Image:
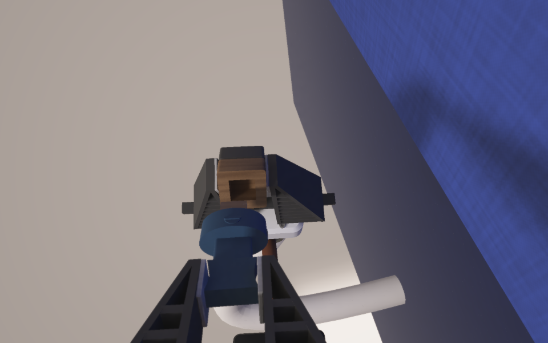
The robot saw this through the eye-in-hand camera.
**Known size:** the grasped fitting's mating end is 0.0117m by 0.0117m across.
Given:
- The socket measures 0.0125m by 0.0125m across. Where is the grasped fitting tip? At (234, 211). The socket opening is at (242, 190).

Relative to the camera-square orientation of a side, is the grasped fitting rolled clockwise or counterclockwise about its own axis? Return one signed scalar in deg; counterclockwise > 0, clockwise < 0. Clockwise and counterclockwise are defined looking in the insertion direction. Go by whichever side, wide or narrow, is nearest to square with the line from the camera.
5

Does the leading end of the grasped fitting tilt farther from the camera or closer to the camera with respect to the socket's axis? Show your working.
If it were straight, the grasped fitting would be seen about 40° from end-on
It's seen about 34° from end-on
Its back end leans 40 - 34 = 6° closer to the camera, so its leading end points farther from the camera
Answer: Farther

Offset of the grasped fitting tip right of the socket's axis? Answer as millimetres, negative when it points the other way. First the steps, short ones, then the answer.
Leading end at (234, 211), socket at (242, 190)
Gap along the axis ≈ 12.2 mm
Pushed straight in, it lands at (235, 195)
Its miss has a component of 6.9 px left
Scale that way ≈ 2.07 px/mm
Offset = 6.9 / 2.07 = 3.3 mm
Answer: -3.3

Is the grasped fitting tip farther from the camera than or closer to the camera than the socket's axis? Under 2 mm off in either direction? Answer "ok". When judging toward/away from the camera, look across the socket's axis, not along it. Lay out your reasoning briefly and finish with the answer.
Leading end at (234, 211), socket at (242, 190)
Gap along the axis ≈ 12.2 mm
Pushed straight in, it lands at (235, 195)
Its miss has a component of 5.0 px farther from the camera
Scale that way ≈ 1.65 px/mm
Offset = 5.0 / 1.65 = 3.0 mm
Answer: Farther

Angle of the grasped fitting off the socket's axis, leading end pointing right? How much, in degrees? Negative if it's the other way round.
-1

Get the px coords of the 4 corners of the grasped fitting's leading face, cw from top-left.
(221, 201), (246, 200), (247, 220), (223, 222)

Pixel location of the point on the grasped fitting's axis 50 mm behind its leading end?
(232, 295)

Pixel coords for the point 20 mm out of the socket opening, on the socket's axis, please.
(241, 218)

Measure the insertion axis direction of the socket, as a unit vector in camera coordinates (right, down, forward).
[-0.06, -0.56, 0.83]

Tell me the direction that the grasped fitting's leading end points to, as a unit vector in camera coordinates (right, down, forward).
[-0.08, -0.45, 0.89]

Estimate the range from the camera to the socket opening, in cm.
17.1 cm

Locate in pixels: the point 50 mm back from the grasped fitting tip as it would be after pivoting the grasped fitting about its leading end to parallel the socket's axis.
(229, 307)
